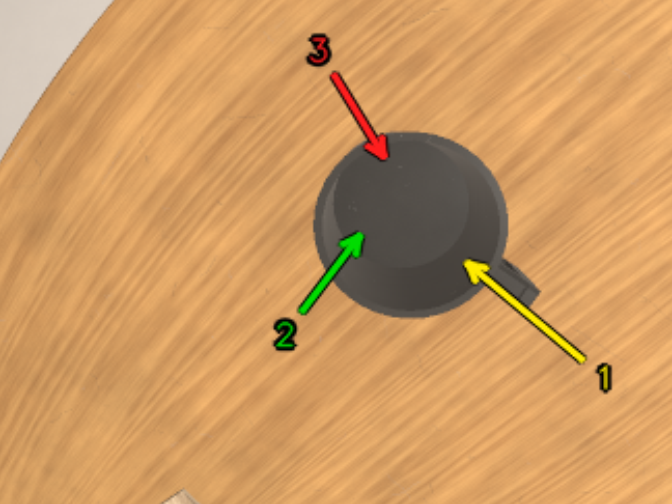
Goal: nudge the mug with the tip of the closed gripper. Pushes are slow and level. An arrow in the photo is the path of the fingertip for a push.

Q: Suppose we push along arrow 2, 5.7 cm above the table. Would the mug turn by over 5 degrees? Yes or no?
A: Yes

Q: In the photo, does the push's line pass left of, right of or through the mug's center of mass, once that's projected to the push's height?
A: Left of it

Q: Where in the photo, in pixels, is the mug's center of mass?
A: [415, 218]

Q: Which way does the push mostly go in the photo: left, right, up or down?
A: up

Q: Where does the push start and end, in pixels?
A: From [302, 310] to [359, 236]
